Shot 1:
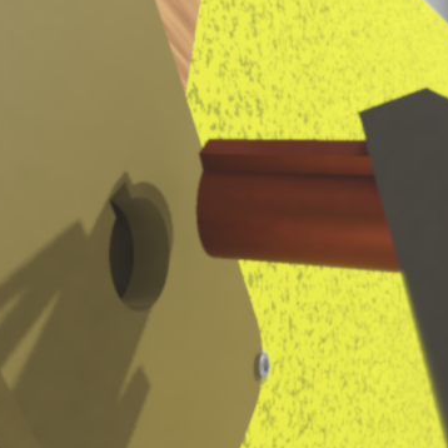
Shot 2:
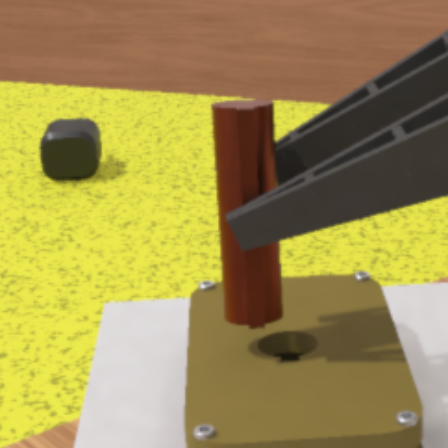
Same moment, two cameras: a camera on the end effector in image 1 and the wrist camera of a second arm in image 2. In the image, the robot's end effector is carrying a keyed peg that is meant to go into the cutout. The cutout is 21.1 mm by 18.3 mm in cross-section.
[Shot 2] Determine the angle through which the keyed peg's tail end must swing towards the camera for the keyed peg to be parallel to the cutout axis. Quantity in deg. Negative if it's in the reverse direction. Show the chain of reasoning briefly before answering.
If it were straight, the keyed peg would be seen about 66° from end-on
It's seen about 72° from end-on
Its tail end leans 72 - 66 = 6° further from the camera, so its tip points nearer to the camera
Answer: 6
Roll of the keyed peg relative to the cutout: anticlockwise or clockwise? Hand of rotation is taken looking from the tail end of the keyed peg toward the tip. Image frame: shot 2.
anticlockwise
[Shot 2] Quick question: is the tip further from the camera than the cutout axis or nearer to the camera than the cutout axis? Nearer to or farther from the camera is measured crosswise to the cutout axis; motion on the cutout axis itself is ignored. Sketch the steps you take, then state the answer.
Shot 2: tip at (253, 316), cutout at (287, 343)
Shot 1: tip at (217, 204), cutout at (141, 253)
Let g be the gap along the axis, d the offset away from shot 2's camera, and s the offset to the right in shot 2
s ≈ -9.6 mm
In shot 2 it looks 8.4 mm out along the axis: 0.9 g + 0.43 d + 0.01 s = 8.4
In shot 1 it looks -7.7 mm across the axis (down is positive): 0.83 d + 0.56 s = -7.7
Solving: g = 10.8 mm, d = -2.8 mm
Answer: nearer
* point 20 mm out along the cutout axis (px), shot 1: (256, 251)
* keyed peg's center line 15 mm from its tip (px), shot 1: (307, 209)
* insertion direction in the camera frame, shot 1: [-0.89, 0.08, 0.44]
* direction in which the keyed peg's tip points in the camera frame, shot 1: [-0.92, -0.01, 0.40]
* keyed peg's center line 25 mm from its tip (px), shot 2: (249, 232)
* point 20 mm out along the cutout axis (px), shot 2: (285, 281)
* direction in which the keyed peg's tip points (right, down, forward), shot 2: [0.04, 0.96, 0.29]
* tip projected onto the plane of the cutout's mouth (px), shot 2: (255, 349)
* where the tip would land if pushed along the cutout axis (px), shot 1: (161, 207)
